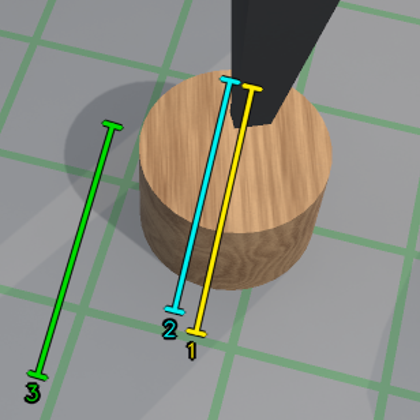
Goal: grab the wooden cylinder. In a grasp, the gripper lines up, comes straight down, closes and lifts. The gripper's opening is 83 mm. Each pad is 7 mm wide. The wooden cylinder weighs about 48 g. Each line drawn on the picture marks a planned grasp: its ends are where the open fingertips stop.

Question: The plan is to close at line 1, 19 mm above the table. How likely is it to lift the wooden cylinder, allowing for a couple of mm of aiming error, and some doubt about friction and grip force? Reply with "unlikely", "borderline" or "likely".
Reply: likely
